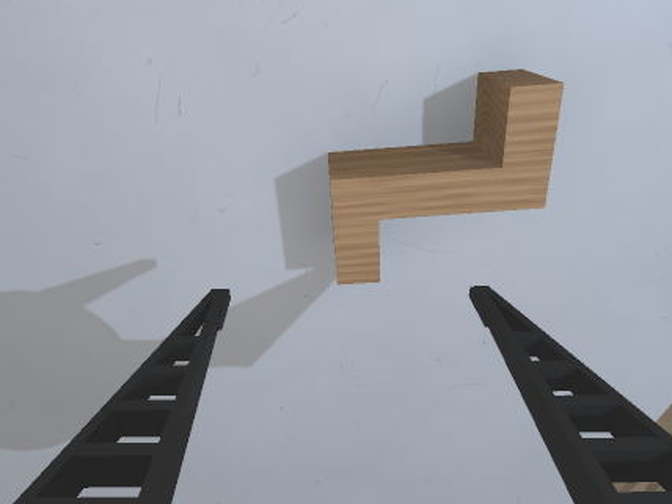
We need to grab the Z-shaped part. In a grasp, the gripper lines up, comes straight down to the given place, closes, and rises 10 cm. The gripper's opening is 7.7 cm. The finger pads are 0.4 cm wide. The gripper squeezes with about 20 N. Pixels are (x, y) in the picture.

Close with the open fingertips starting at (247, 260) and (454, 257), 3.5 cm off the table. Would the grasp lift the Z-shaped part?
No
